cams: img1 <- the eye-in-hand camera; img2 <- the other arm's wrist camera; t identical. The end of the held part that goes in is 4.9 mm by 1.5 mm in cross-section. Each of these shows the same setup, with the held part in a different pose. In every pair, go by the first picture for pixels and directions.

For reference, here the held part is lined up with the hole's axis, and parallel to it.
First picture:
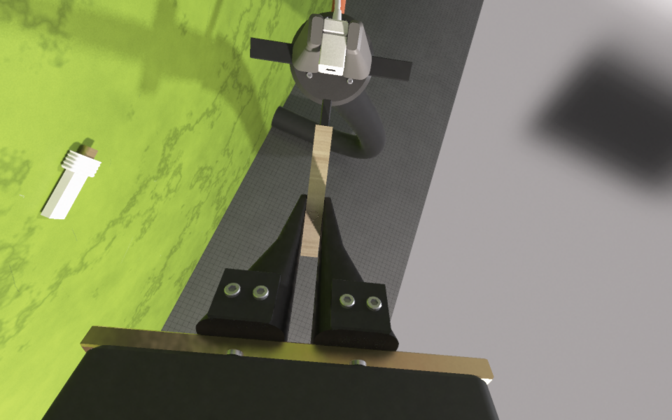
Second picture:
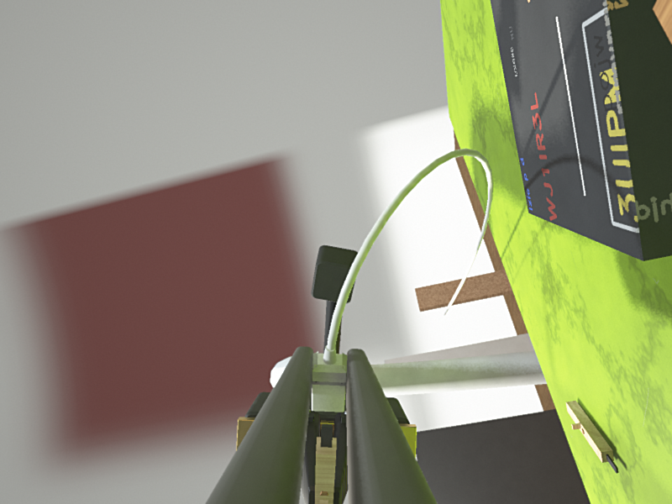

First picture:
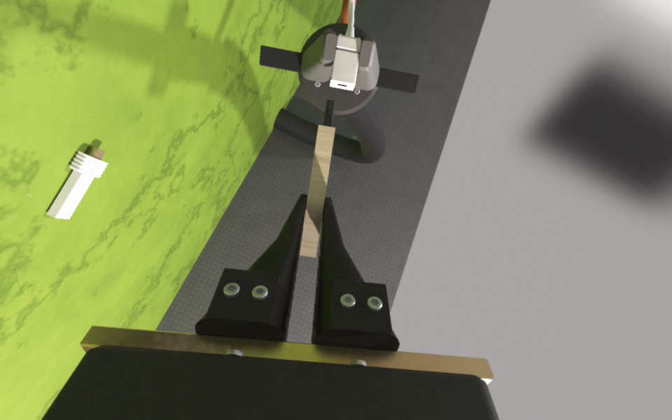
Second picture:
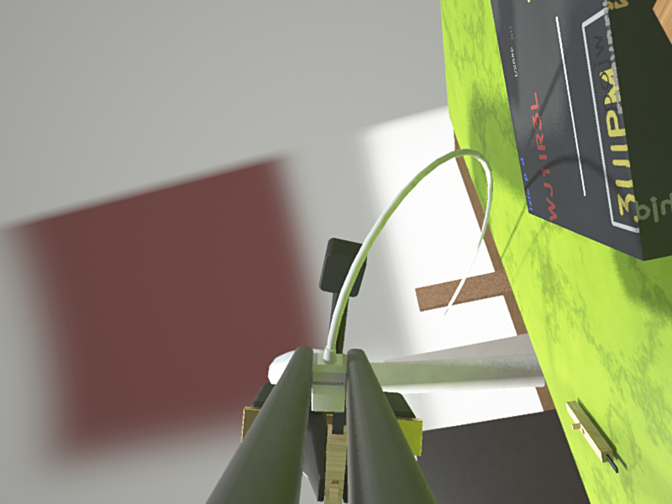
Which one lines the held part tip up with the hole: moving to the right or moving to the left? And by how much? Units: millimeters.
Right, 4 mm
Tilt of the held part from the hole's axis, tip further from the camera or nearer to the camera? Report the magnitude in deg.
0 degrees
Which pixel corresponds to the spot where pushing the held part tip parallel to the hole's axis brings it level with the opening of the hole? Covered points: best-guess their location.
(334, 81)
